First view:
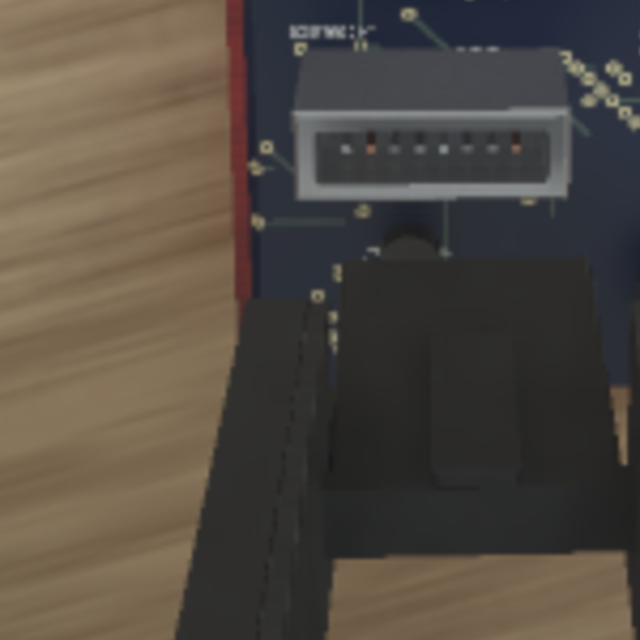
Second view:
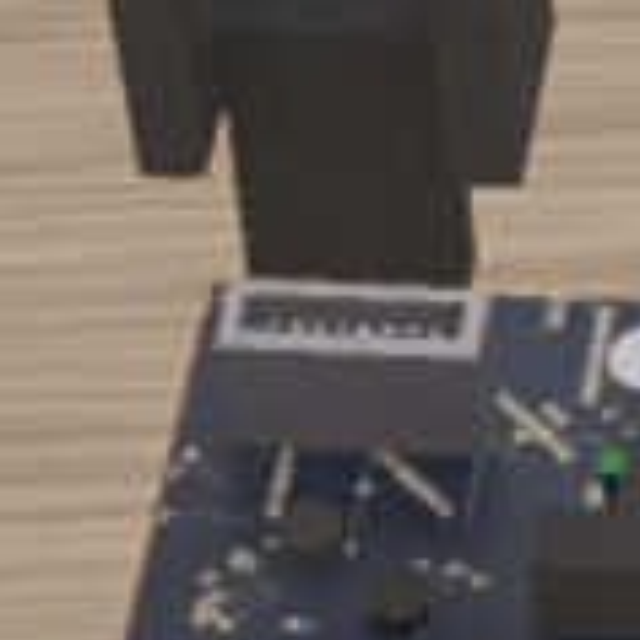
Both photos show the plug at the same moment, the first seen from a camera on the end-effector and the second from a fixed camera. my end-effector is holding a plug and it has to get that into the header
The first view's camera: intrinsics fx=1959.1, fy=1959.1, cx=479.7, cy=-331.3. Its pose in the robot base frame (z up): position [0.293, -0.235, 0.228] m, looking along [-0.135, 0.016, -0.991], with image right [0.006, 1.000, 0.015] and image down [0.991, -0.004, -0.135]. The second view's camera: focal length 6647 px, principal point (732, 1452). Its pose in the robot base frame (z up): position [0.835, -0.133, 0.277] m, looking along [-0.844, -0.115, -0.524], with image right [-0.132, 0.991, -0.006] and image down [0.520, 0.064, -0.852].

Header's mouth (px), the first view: (431, 157)
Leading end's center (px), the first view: (465, 283)
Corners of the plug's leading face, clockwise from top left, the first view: (341, 259), (588, 254), (588, 306), (342, 311)
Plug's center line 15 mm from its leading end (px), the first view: (471, 400)
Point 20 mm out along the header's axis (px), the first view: (429, 292)
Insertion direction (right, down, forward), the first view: [-0.02, -0.24, 0.97]
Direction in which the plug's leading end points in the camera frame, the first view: [-0.03, -0.24, 0.97]
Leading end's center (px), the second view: (362, 269)
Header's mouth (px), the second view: (352, 316)
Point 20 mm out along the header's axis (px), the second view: (328, 139)
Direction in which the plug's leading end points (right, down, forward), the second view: [0.04, 0.60, 0.80]
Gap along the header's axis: 10.4 mm
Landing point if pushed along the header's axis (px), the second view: (374, 359)
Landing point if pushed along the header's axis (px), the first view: (464, 214)
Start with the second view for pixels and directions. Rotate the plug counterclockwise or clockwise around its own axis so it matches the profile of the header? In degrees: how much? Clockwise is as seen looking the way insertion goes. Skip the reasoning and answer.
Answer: 0 degrees
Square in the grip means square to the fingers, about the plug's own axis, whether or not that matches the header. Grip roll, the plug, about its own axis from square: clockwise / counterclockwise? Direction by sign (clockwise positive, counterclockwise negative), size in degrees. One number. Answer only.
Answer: 0
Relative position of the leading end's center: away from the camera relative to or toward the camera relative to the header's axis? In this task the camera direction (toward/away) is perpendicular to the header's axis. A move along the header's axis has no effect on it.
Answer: Toward
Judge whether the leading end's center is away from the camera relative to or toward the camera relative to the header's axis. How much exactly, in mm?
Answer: Toward, 5.7 mm
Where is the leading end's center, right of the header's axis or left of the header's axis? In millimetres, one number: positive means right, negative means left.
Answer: 1.3
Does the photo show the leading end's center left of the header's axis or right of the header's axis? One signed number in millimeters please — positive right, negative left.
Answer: 1.3
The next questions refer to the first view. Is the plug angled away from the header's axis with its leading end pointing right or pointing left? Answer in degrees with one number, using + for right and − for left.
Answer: -1
